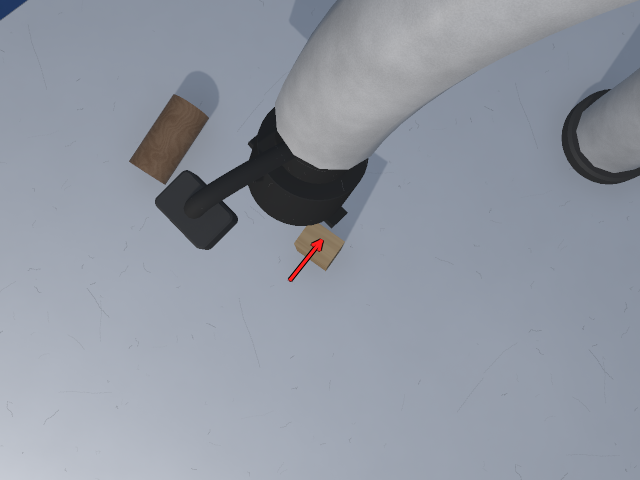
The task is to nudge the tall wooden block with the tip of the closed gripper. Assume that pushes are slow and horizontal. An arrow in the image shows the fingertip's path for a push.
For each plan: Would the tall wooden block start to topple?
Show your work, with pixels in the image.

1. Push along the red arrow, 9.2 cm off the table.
Center of mass: [319, 246]
Path: [290, 279] to [321, 241]
The push is 9.2 cm up, and the edge of the base is 1.3 cm past the center of mass.
Tipping takes table friction over about 0.1, and most tables have more.
Answer: Yes.
